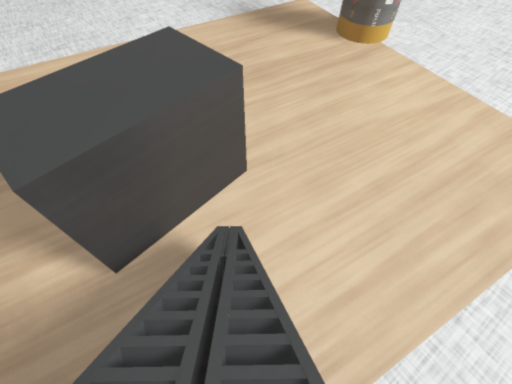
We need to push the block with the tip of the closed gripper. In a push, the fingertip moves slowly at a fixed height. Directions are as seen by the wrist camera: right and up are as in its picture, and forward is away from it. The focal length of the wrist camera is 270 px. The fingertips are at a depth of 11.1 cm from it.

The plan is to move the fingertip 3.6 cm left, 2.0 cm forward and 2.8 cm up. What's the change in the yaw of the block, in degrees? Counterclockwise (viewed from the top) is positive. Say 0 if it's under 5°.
0

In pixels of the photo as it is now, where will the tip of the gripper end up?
[159, 174]

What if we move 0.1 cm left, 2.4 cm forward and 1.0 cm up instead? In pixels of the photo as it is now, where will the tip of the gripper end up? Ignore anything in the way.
[233, 211]
